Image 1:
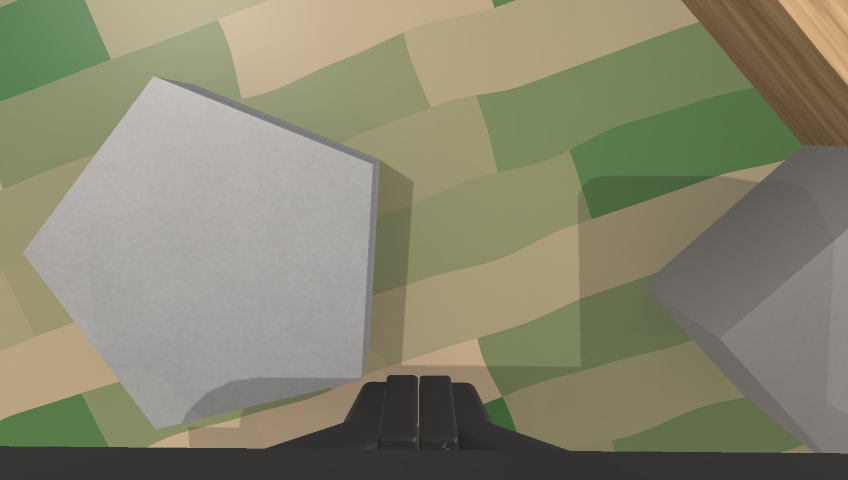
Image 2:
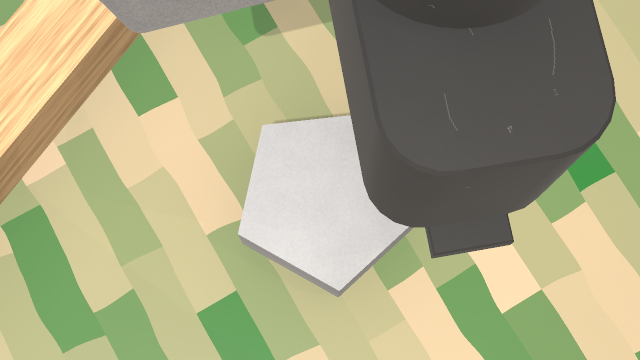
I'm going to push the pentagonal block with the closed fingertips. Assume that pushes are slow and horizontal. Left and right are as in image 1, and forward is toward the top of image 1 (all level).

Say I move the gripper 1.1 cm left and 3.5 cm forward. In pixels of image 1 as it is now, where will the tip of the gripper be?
(355, 252)

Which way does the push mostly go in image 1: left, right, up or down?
up

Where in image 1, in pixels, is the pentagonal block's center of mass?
(230, 255)

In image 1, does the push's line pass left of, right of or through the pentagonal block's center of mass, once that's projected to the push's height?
Right of it

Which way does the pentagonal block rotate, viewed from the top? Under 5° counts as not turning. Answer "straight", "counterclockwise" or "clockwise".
counterclockwise
